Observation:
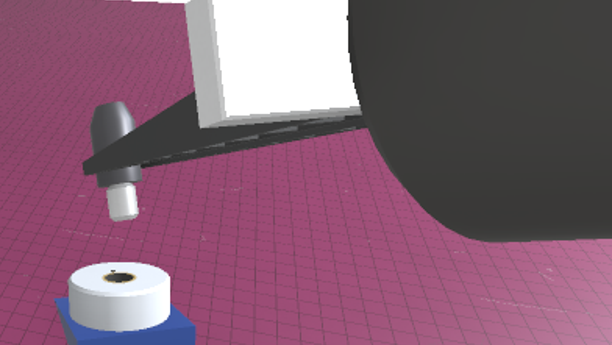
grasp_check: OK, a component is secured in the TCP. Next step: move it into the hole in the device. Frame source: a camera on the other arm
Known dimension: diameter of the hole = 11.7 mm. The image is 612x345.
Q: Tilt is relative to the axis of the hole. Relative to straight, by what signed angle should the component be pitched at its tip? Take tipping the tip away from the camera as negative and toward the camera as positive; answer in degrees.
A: -13°

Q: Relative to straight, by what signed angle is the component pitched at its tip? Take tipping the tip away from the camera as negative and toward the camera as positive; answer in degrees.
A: +13°

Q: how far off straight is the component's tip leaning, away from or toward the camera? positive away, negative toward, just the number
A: -13°

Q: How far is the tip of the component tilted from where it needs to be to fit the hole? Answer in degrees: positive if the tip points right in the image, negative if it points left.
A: +7°

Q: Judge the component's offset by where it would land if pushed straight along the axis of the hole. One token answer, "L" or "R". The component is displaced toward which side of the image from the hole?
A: R
